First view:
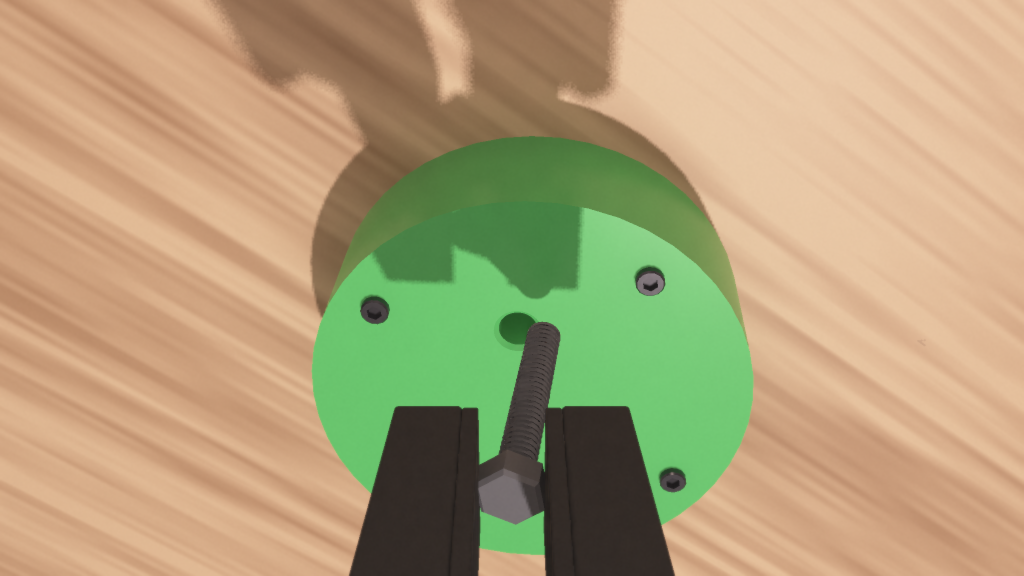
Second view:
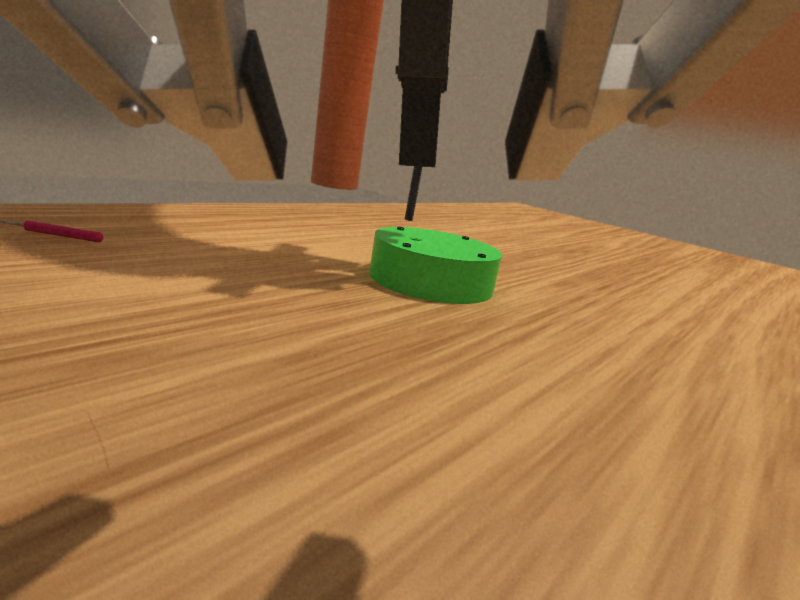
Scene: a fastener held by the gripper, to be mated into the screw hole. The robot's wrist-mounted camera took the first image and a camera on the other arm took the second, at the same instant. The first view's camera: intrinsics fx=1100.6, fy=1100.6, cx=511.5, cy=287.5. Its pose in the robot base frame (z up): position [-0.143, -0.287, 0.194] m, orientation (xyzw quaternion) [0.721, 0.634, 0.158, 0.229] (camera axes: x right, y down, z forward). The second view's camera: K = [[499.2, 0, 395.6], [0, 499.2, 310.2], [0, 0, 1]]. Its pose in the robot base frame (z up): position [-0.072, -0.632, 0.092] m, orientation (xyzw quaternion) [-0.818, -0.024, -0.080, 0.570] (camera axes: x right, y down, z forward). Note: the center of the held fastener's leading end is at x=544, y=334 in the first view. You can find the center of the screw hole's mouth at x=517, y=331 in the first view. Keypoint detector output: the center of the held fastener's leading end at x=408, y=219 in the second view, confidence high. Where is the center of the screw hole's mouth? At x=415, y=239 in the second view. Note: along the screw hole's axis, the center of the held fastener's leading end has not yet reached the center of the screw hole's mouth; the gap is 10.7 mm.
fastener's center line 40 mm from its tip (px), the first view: x=509, y=496
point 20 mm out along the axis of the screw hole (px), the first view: x=511, y=398
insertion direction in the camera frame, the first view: [0.06, -0.53, 0.85]
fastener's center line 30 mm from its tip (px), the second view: x=416, y=173
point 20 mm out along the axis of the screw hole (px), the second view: x=420, y=208
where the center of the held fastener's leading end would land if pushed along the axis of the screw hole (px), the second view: x=405, y=235
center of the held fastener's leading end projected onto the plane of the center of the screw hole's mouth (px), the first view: x=546, y=301
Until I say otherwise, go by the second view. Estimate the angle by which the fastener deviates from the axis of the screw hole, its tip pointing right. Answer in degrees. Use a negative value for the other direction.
-1
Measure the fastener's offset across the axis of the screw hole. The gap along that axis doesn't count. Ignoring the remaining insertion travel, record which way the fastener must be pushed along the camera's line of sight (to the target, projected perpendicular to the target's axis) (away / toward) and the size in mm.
Toward, 5.3 mm
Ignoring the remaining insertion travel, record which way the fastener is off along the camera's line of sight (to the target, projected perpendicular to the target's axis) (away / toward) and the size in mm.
Away, 5.3 mm
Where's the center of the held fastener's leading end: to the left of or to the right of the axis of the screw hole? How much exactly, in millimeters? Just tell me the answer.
left, 6.6 mm
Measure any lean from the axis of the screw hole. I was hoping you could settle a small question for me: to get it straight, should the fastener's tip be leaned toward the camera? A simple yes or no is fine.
Yes
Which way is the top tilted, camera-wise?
Toward the camera.
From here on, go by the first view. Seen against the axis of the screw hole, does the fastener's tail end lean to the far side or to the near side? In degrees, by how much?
far side, 1°
